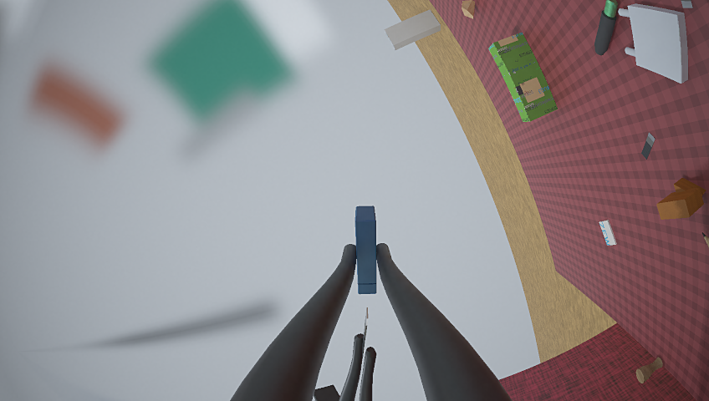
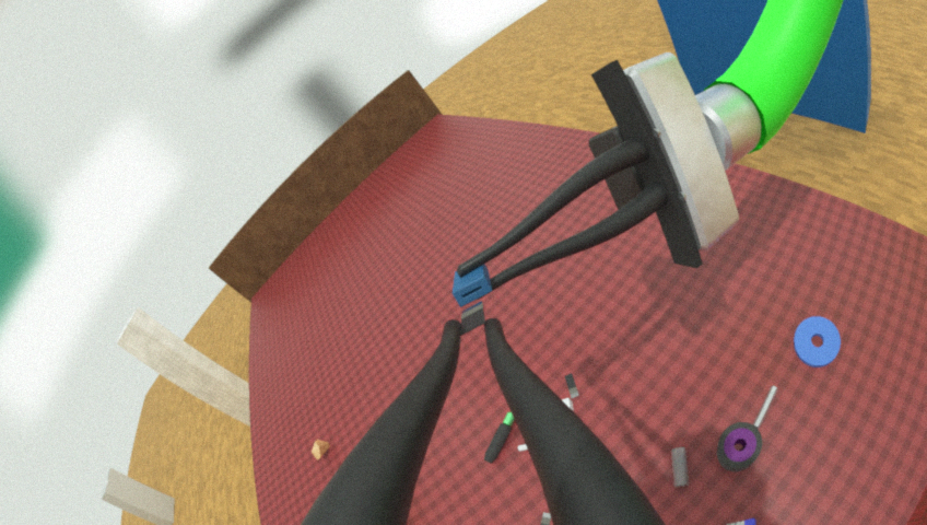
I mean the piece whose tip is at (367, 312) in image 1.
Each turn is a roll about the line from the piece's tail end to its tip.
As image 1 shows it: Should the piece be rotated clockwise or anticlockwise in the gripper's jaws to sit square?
anticlockwise
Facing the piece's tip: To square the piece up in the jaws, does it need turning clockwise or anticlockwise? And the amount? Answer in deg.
anticlockwise, 26.8°
